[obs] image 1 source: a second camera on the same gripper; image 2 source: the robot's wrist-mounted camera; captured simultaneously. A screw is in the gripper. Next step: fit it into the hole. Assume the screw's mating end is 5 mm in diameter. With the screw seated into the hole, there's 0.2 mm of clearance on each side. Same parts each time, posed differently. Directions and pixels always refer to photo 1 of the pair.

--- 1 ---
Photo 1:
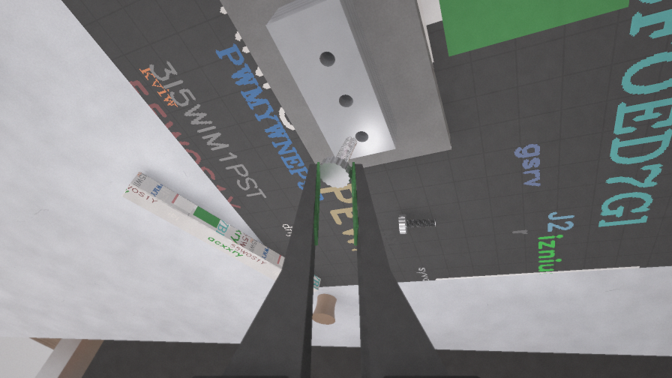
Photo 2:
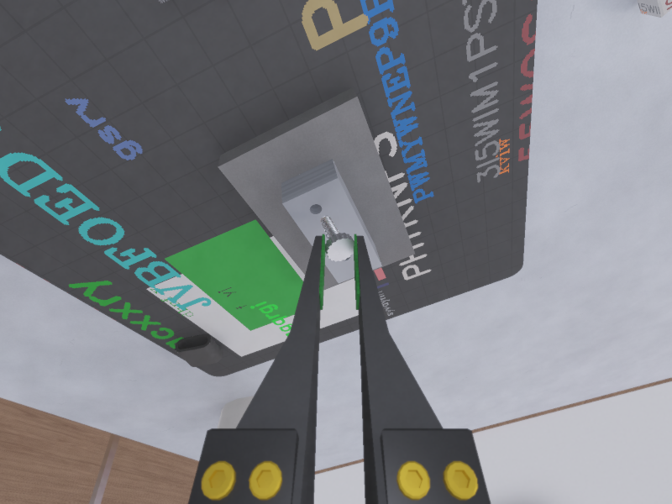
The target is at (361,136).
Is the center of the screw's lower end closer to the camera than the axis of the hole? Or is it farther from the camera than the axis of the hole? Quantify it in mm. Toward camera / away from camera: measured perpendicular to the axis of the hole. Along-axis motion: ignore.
1.4 mm closer

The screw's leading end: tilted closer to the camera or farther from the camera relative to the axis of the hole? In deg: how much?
1.6° closer

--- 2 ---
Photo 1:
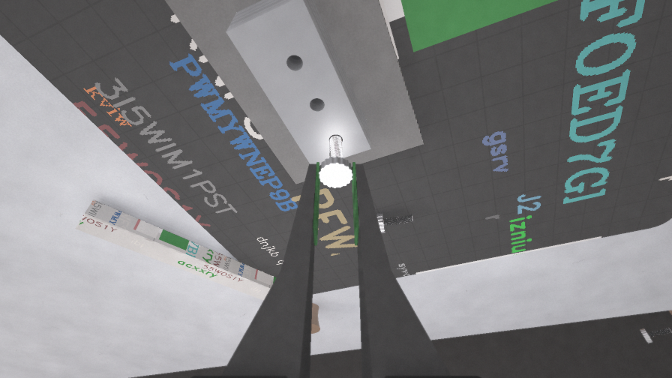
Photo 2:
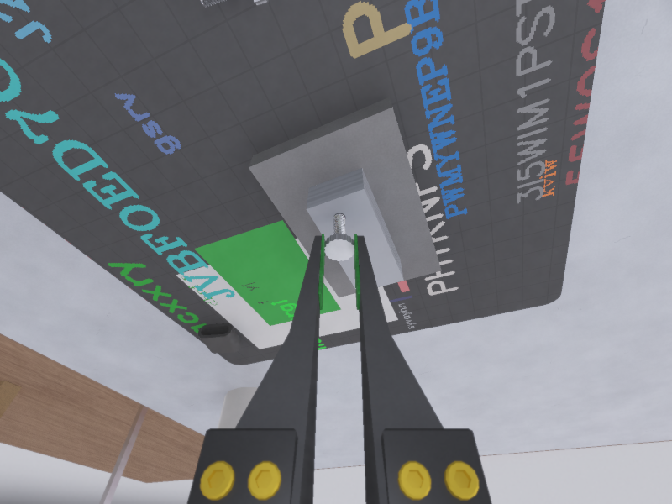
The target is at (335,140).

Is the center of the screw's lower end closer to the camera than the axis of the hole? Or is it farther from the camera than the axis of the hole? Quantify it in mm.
0.0 mm

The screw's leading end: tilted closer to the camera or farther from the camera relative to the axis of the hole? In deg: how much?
0.0°

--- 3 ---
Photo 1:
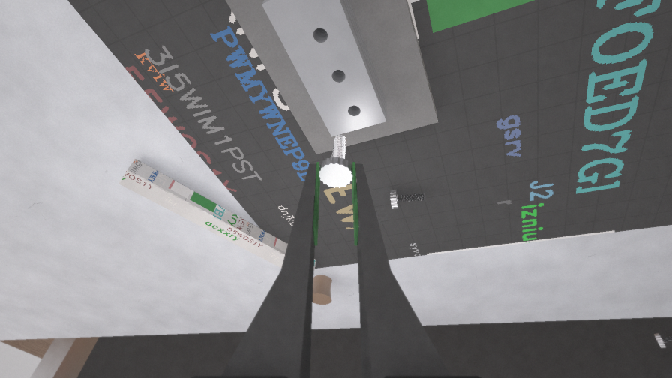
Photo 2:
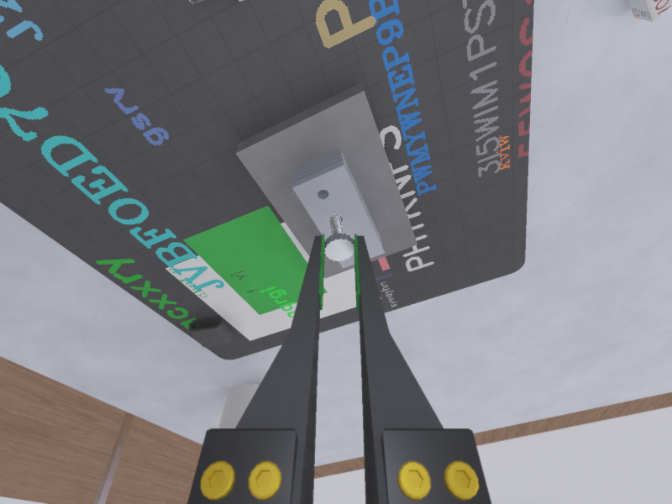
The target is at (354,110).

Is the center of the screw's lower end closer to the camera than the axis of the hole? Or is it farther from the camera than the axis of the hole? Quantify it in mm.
0.5 mm farther

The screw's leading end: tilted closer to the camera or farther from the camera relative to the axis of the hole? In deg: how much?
0.0°

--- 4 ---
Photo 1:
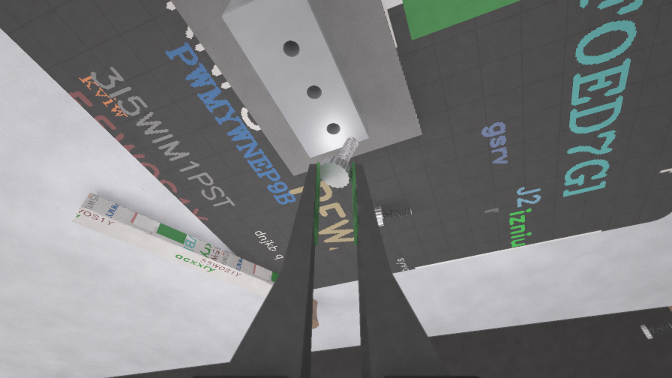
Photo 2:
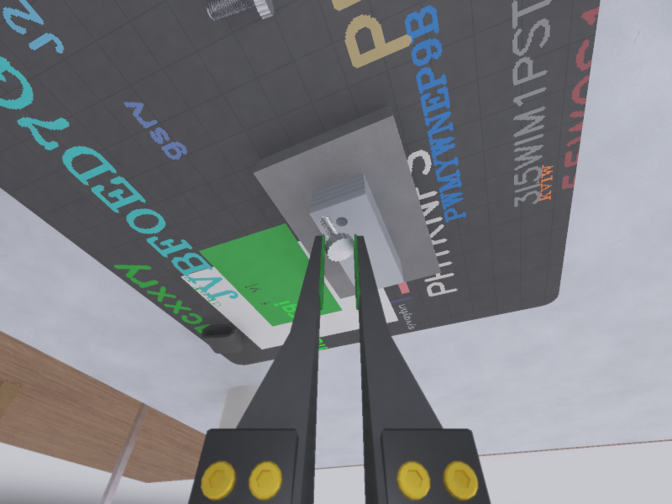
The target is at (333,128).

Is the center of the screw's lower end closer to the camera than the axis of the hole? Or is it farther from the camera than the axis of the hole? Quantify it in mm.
4.1 mm farther

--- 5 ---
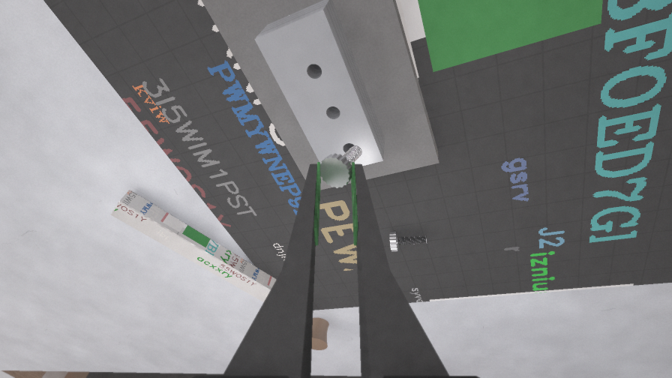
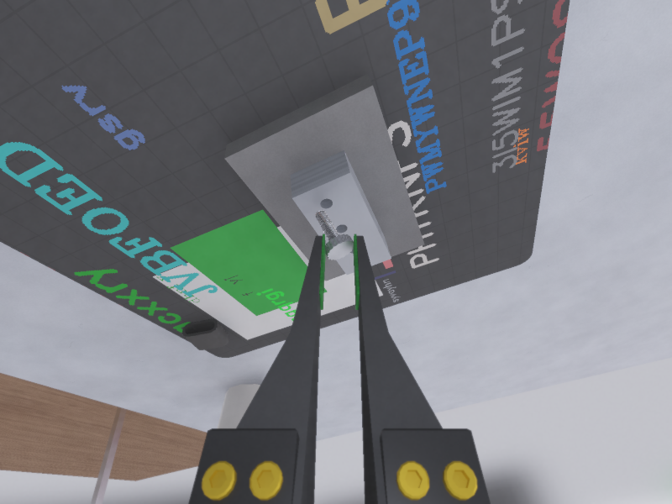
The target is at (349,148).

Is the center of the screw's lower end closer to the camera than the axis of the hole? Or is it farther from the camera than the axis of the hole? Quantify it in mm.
2.2 mm closer

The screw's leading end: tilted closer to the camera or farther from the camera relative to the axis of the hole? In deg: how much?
7.6° farther
